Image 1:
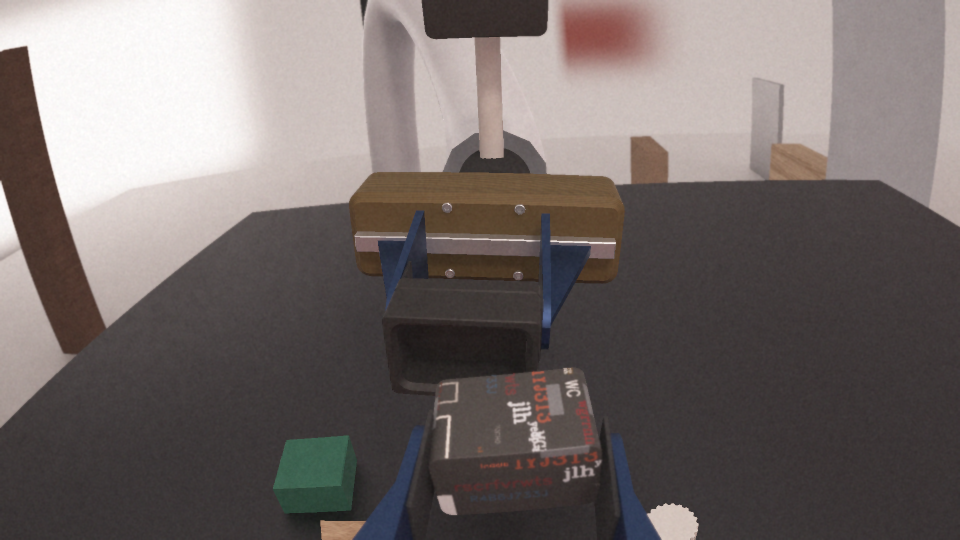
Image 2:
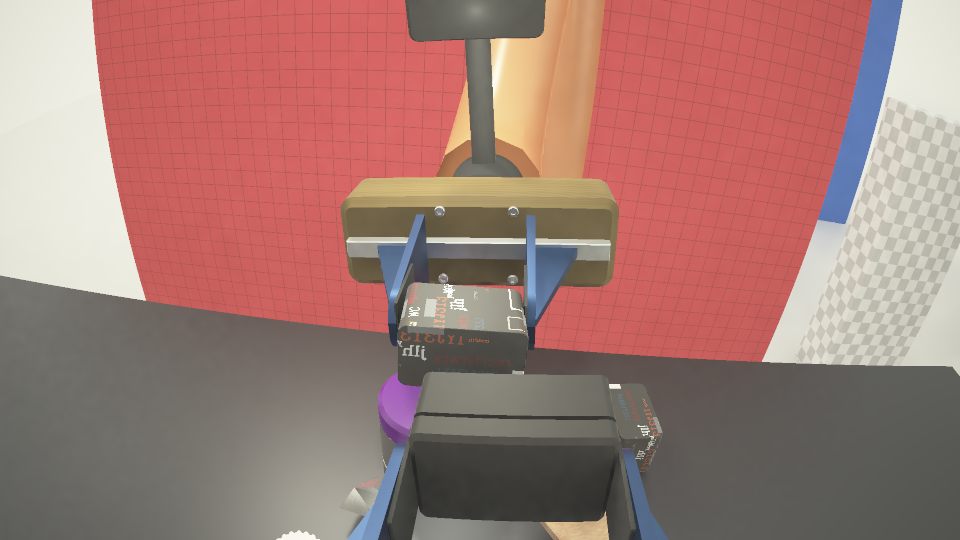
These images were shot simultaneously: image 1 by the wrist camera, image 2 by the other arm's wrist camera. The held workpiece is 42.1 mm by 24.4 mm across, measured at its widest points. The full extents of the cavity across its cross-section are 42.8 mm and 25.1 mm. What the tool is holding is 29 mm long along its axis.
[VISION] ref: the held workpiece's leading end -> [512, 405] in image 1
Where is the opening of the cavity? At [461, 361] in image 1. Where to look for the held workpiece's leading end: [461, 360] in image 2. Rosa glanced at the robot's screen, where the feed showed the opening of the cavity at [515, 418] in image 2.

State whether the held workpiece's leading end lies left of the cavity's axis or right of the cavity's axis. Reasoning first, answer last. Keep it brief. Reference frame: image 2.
Leading end at [461, 360], cavity at [515, 418]
Gap along the axis ≈ 23.4 mm
Pushed straight in, it lands at [453, 408]
Its miss has a component of 62.3 px left
Scale that way ≈ 3.44 px/mm
Offset = 62.3 / 3.44 = 18.1 mm
Answer: Left
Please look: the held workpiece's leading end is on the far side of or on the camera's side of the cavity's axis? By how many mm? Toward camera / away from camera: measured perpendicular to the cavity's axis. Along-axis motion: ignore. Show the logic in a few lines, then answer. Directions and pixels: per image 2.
Image 2: leading end at [461, 360], cavity at [515, 418]
Image 1: leading end at [512, 405], cavity at [461, 361]
Let g be the gap along the axis, d the offset away from image 2's camera, and s the offset to the right in image 2
s ≈ -18.1 mm
In image 2 it looks 18.3 mm out along the axis: 0.68 g - 0.73 d - 0.06 s = 18.3
In image 1 it looks 10.0 mm out along the axis: 0.63 g + 0.75 d + 0.2 s = 10.0
Solving: g = 23.6 mm, d = -1.6 mm
Answer: Camera's side, 1.6 mm
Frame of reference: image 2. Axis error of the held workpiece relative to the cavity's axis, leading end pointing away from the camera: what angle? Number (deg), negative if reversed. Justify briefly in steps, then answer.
Leading end at [461, 360]
20 mm back along its center line: [462, 327]
If it were straight, that would be at [467, 327]
The difference has a component of 0.7 px away from the camera
At about 2.33 px/mm, that's 0.7 / 2.33 = 0.3 mm
Its rear end leans asin(0.3 / 20) = 1° that way, so its leading end points towards the camera
Answer: -1
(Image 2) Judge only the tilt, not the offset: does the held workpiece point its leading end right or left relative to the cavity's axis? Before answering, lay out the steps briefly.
Leading end at [461, 360]
20 mm back along its center line: [462, 327]
If it were straight, that would be at [467, 327]
The difference has a component of 4.6 px left
At about 2.79 px/mm, that's 4.6 / 2.79 = 1.6 mm
Its rear end leans asin(1.6 / 20) = 5° that way, so its leading end points right
Answer: Right
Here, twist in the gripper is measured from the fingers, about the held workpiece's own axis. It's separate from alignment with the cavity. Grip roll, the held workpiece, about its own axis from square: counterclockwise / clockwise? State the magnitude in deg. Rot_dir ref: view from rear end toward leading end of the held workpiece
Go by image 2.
Counterclockwise, 6 deg
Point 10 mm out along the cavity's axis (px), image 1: [457, 380]
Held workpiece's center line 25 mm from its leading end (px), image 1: [516, 471]
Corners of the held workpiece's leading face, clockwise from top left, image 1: [434, 380], [584, 365], [584, 426], [447, 438]
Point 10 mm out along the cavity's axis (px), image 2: [515, 396]
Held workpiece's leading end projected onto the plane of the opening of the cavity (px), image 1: [515, 355]
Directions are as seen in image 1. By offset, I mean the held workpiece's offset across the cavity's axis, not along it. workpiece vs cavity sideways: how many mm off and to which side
17.5 mm, right
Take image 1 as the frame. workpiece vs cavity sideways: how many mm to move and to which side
17.5 mm, left
